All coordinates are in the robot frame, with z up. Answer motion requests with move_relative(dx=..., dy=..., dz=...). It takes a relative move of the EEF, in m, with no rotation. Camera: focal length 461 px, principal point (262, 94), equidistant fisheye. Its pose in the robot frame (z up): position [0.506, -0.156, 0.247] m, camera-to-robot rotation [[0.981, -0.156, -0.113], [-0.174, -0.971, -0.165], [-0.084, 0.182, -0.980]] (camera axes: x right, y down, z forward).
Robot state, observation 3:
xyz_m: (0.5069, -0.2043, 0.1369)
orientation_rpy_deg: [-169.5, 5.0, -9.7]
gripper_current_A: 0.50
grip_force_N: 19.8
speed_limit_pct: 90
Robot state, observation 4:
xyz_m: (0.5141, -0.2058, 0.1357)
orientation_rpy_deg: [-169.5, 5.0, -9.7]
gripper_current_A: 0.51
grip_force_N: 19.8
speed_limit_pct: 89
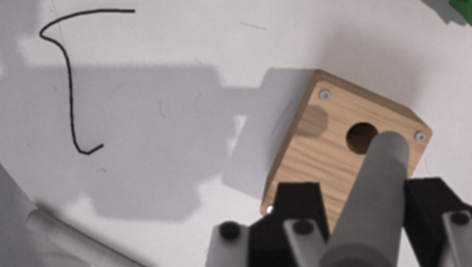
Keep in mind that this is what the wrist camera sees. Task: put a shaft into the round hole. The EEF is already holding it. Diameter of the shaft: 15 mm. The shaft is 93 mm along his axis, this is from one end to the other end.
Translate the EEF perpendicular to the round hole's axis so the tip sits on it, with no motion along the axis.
move_relative(dx=-0.0056, dy=-0.0071, dz=0.0000)
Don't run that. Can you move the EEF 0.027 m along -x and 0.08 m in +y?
move_relative(dx=-0.0270, dy=0.0800, dz=0.0000)
